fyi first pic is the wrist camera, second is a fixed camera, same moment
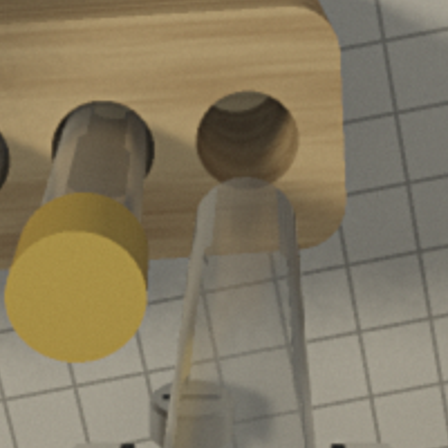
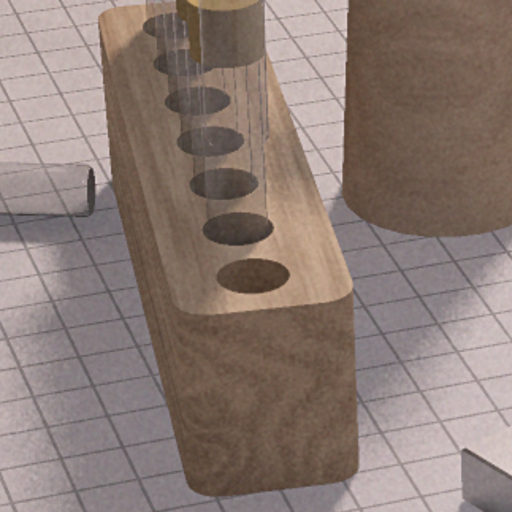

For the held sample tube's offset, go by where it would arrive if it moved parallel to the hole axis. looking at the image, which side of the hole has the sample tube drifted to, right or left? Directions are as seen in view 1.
left
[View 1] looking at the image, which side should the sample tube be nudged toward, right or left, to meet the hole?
right
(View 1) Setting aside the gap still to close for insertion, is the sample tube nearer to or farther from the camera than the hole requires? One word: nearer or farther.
farther
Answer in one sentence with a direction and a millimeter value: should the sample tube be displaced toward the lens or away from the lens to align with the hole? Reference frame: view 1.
It should be displaced 1.2 mm toward the lens.
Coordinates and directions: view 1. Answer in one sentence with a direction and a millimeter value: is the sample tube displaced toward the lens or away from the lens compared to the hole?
It is displaced 1.2 mm away from the lens.
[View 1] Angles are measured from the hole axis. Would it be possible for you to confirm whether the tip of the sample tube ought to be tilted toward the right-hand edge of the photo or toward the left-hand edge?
It ought to be tilted toward the left-hand edge.
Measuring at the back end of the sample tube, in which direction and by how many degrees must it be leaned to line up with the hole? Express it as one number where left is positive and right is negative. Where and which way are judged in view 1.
-3°
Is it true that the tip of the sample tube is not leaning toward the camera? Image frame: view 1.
Yes
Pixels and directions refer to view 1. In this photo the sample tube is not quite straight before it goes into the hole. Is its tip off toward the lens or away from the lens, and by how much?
Away from the lens, 2°
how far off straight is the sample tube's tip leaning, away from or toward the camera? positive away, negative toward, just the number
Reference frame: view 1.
+2°
